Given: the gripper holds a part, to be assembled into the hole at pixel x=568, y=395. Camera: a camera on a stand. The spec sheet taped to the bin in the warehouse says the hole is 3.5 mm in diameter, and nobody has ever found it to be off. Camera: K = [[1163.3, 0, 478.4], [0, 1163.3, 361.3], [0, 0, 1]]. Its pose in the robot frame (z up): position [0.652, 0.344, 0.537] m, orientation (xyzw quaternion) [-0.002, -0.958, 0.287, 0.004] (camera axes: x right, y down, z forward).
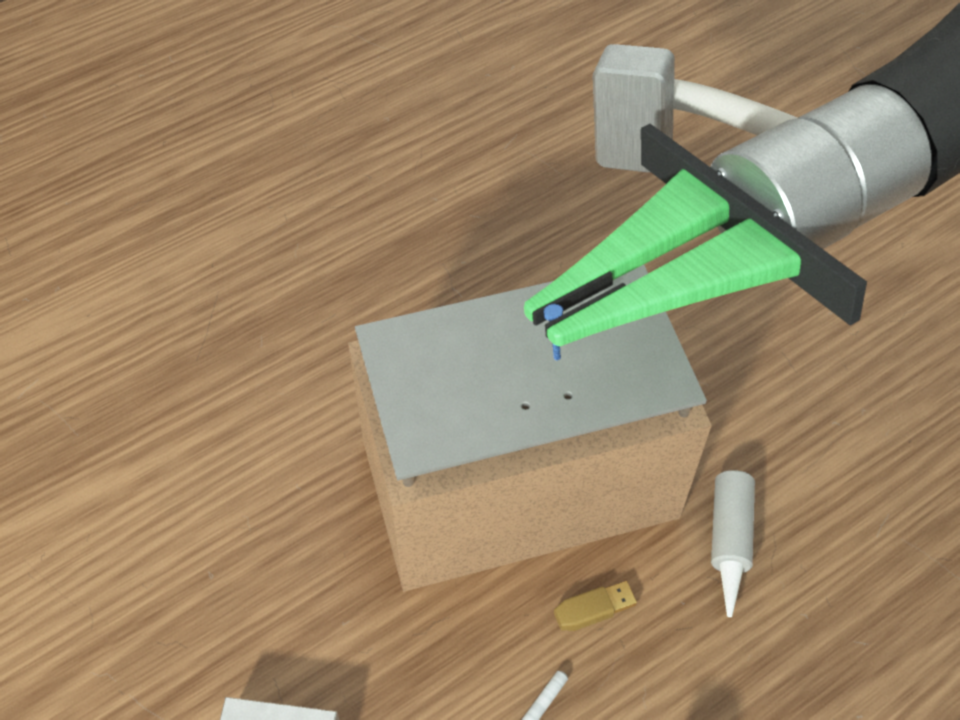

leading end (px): (557, 357)
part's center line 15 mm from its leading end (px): (555, 331)
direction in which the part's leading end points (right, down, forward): [0.11, 0.68, 0.72]
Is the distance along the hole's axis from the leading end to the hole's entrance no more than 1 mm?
no
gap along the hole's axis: 3.7 cm
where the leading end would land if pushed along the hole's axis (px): (552, 405)
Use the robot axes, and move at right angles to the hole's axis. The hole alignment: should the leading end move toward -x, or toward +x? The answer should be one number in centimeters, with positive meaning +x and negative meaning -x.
-0.7
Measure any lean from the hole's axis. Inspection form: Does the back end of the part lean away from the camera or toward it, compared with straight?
The back end leans 9° away from the camera.
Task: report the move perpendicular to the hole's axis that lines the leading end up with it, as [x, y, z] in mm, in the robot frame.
[-7.1, -4.9, 0.0]
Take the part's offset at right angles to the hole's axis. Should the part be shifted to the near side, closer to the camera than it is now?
No
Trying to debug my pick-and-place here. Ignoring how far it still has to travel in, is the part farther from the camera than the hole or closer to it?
Closer
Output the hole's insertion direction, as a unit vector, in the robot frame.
[0.00, 0.00, -1.00]
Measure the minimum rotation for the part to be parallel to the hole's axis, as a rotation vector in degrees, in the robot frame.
[-10, -6, 0]
